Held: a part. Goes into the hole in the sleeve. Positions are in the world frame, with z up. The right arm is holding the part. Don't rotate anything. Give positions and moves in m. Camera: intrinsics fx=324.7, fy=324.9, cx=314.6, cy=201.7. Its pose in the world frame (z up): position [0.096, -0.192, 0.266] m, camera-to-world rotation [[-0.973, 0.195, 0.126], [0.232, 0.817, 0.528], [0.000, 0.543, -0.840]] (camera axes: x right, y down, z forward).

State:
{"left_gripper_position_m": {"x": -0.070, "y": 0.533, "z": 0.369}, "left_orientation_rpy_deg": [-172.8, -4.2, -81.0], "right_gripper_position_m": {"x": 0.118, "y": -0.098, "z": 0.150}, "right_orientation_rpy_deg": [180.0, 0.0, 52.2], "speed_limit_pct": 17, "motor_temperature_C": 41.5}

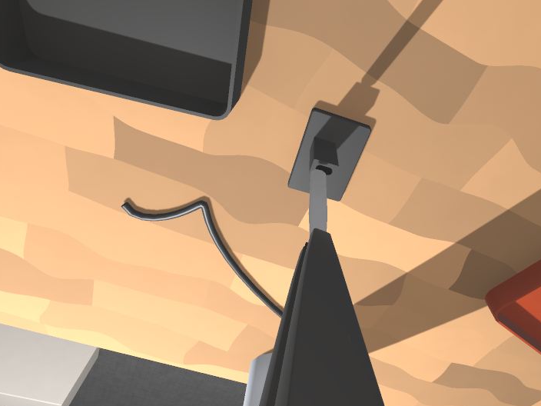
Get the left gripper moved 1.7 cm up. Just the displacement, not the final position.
{"x": 0.000, "y": 0.000, "z": 0.017}
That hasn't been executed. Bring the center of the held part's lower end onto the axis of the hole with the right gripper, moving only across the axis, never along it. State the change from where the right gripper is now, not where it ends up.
{"x": -0.003, "y": 0.002, "z": 0.000}
